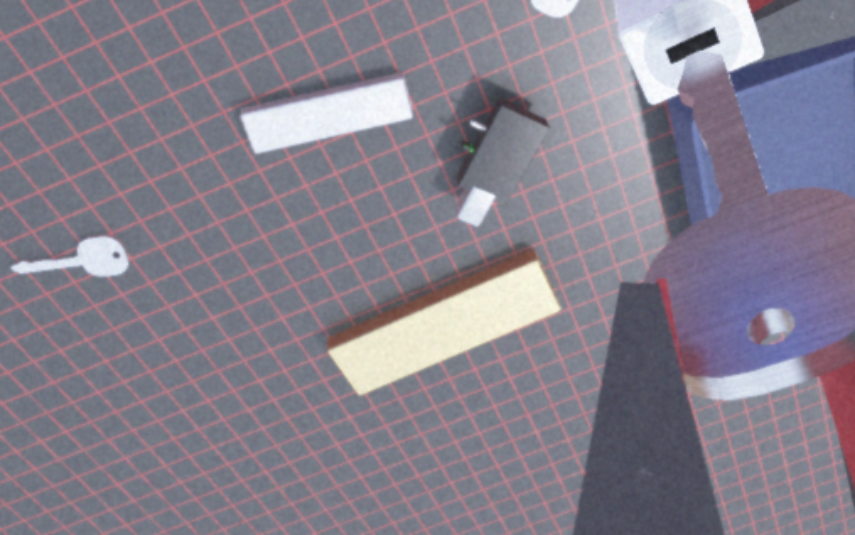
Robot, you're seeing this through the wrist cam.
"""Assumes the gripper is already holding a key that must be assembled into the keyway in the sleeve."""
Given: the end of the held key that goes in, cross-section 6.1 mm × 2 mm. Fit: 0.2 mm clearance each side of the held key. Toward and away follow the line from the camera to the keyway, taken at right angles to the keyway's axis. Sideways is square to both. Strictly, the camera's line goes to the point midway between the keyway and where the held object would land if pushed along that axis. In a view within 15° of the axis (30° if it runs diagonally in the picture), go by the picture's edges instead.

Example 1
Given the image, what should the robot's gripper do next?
It's lined up and straight, so push it straight in.

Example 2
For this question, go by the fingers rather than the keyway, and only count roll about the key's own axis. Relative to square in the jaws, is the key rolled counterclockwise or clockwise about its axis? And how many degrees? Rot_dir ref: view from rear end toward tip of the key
counterclockwise, 30.3 deg
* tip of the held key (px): (696, 60)
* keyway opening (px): (692, 46)
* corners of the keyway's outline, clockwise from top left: (664, 49), (714, 26), (720, 42), (671, 64)
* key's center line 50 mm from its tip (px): (778, 349)
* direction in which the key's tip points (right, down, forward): [0.01, -0.71, 0.70]
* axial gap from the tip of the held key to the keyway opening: 4 mm
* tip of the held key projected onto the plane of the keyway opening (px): (692, 46)
